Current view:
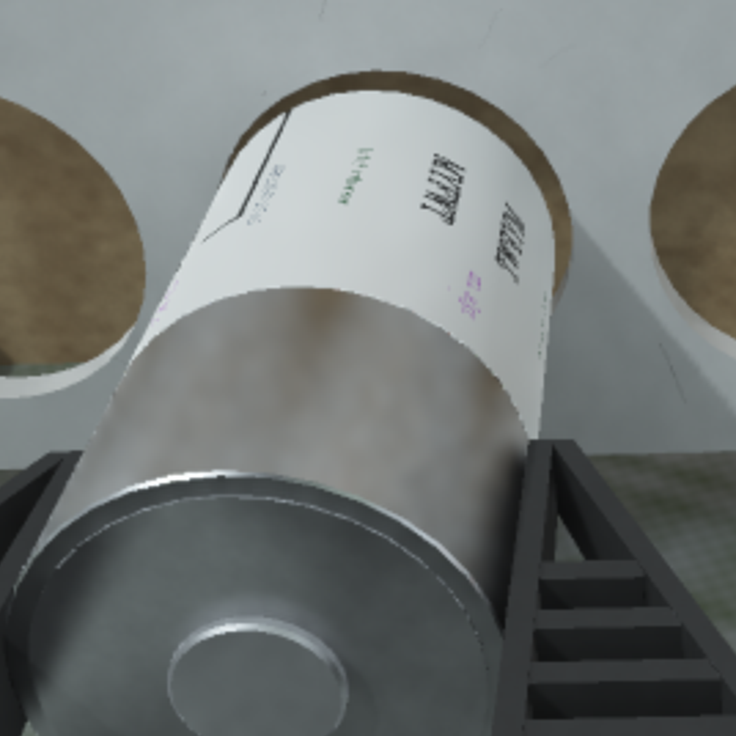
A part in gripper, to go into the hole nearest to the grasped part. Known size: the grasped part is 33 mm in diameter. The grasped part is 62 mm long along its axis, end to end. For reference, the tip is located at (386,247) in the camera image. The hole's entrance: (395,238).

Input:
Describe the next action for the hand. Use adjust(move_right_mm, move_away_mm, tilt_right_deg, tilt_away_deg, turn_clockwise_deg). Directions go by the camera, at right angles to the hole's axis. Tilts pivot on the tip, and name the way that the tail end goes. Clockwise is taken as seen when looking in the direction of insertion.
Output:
adjust(0.6, -0.5, 0, 0, 0)
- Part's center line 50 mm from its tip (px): (291,573)
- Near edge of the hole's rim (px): (441,80)
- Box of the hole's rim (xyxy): [215, 71, 572, 387]
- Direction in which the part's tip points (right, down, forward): [0.00, -0.51, 0.86]
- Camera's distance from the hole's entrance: 16.1 cm
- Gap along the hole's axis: 1.4 mm
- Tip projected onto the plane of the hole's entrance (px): (388,240)
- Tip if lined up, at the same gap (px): (393,244)
